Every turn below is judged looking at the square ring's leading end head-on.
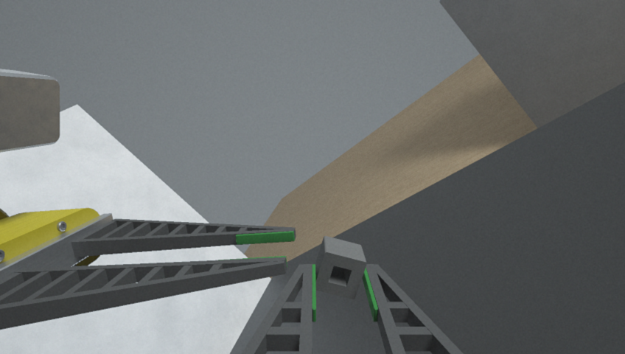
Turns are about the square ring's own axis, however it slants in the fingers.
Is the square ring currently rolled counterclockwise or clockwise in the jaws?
counterclockwise
